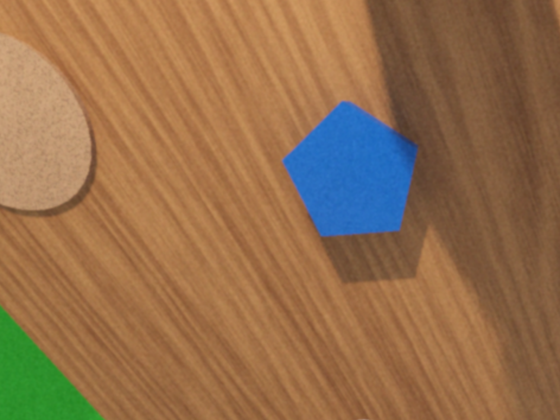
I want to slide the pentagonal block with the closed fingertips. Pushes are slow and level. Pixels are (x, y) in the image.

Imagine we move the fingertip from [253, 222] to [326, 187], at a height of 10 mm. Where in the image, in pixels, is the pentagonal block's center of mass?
[356, 174]

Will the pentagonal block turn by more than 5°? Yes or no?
No
